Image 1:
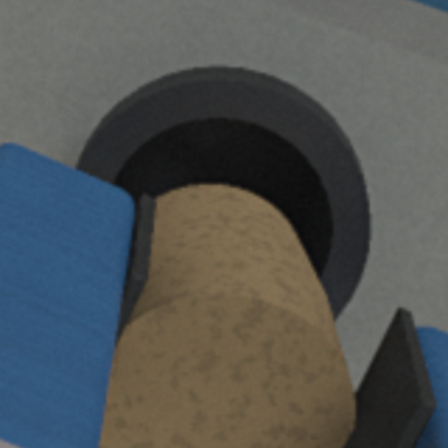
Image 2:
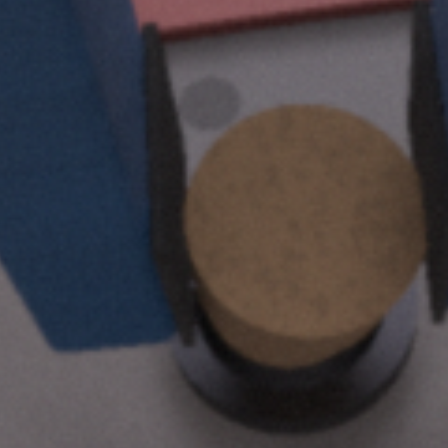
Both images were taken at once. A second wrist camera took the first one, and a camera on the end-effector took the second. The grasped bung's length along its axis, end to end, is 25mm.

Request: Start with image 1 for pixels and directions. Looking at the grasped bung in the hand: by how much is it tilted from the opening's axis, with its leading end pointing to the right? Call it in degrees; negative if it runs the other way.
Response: -3
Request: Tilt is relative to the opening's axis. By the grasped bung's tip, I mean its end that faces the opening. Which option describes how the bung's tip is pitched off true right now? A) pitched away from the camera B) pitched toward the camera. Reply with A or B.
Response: B
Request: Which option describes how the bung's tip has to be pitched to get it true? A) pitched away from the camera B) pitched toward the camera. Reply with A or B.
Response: A
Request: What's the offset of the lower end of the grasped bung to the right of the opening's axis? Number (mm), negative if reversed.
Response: -1
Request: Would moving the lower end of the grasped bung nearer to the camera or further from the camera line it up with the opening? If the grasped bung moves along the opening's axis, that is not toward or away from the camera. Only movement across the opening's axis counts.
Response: nearer
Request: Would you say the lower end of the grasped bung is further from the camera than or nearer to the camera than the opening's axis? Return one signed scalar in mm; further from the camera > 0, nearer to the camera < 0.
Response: +2
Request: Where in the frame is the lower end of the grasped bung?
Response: (207, 271)
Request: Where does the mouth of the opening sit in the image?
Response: (217, 229)
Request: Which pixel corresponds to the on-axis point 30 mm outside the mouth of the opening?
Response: (213, 335)
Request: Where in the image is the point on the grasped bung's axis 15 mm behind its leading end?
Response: (213, 352)
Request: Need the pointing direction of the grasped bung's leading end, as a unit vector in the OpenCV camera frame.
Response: [-0.04, -0.46, 0.89]
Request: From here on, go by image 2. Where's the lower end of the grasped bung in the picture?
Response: (286, 287)
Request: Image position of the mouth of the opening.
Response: (289, 298)
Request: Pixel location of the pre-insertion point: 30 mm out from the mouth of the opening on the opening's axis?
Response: (274, 184)
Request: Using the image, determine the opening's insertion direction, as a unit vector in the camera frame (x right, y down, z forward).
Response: [-0.02, 0.29, 0.96]
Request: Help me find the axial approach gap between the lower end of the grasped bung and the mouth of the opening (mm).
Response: 8
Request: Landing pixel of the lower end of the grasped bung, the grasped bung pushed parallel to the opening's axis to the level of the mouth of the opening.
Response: (290, 313)
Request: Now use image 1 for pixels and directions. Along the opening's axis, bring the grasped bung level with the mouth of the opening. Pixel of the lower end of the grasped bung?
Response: (209, 245)
